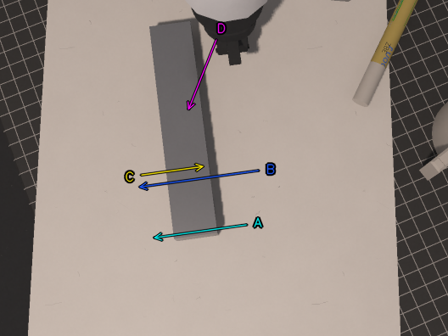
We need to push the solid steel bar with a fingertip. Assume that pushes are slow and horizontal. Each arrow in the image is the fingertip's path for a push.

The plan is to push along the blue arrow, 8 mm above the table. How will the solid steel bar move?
It slides, and turns clockwise by about 40° (seen from above).
